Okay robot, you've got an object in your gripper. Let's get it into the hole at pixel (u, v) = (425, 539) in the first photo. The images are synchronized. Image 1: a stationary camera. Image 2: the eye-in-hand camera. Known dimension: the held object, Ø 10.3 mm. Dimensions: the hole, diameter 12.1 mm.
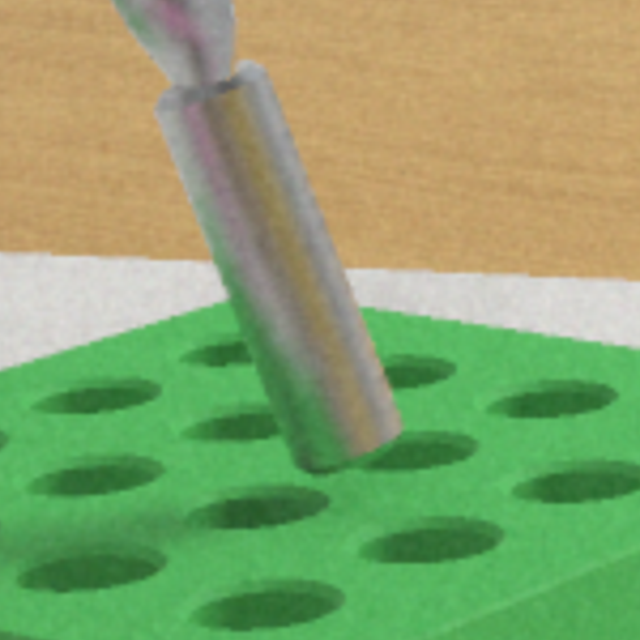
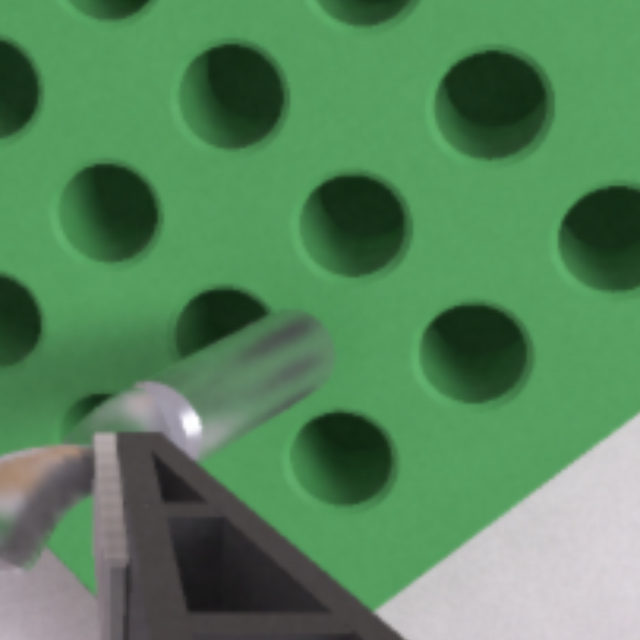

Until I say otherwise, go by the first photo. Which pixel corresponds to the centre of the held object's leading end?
[353, 456]

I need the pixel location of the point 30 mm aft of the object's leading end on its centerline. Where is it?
[229, 138]

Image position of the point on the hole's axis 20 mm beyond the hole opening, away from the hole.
[409, 310]

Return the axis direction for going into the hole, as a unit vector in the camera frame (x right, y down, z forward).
[0.04, 0.95, 0.31]

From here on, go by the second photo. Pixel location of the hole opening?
[340, 461]

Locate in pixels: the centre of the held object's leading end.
[297, 350]

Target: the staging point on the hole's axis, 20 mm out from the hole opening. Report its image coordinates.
[319, 527]

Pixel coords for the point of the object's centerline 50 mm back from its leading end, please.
[76, 476]

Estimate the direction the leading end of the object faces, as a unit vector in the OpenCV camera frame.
[0.55, -0.26, 0.80]

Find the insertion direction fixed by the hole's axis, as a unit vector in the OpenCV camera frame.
[0.28, -0.33, 0.90]

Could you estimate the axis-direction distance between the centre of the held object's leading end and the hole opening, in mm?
4 mm

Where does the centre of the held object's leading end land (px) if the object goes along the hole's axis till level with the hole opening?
[301, 340]

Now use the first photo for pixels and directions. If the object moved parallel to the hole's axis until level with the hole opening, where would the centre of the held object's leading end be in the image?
[356, 496]

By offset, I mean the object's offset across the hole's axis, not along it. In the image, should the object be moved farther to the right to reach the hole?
Yes

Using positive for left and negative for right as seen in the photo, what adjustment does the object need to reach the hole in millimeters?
-6 mm

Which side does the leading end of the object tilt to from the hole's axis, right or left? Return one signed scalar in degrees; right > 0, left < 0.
17

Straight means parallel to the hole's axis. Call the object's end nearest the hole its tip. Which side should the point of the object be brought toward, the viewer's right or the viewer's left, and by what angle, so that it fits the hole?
The viewer's left, 17°

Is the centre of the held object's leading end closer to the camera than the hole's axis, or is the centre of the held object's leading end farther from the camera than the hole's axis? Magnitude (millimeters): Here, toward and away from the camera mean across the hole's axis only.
Farther, 15 mm
